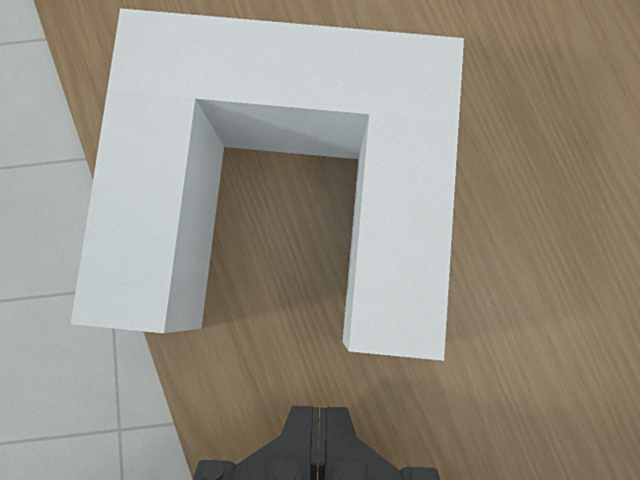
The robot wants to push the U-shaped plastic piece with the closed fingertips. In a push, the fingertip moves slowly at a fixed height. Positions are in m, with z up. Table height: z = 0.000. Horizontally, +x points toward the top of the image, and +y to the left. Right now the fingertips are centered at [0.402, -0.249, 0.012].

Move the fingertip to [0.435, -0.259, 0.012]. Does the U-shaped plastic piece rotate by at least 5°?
Yes

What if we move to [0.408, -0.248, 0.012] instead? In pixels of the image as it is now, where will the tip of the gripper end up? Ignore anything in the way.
[317, 395]

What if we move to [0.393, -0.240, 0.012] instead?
[285, 459]

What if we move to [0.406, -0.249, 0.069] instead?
[316, 478]
